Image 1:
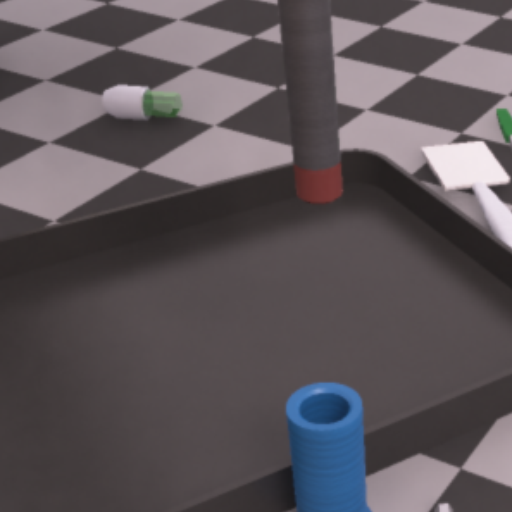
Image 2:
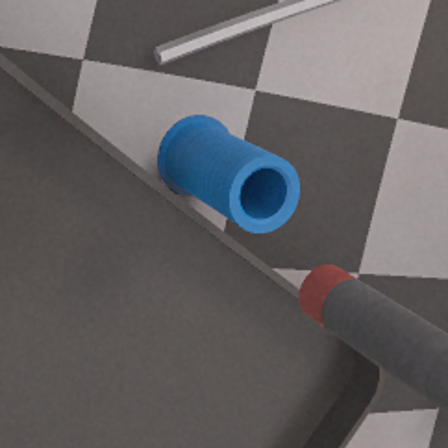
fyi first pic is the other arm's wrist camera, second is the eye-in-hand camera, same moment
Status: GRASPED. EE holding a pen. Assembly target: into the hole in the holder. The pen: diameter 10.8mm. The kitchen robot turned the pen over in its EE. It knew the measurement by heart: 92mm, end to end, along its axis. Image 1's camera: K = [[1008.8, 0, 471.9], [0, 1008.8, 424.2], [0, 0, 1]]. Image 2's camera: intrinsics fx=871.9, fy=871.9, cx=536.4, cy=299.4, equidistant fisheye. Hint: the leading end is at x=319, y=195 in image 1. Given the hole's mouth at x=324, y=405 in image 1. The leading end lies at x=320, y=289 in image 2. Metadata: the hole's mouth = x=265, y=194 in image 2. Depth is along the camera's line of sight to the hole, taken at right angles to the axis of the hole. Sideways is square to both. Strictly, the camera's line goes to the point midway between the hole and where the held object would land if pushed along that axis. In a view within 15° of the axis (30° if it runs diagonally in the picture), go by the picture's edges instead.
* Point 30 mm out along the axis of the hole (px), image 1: x=316, y=309
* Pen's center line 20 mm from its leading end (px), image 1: x=313, y=114
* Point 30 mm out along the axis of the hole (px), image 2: x=327, y=229
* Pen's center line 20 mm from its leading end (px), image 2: x=380, y=329
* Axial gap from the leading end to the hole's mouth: 52.0 mm
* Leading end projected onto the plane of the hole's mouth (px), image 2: x=210, y=215
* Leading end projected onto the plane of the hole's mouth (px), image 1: x=331, y=370
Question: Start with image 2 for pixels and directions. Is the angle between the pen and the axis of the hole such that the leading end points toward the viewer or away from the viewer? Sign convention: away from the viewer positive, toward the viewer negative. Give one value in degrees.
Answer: -0.8
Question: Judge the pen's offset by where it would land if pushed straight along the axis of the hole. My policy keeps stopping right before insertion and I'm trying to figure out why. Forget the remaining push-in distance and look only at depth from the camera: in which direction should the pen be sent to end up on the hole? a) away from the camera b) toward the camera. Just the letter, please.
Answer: a
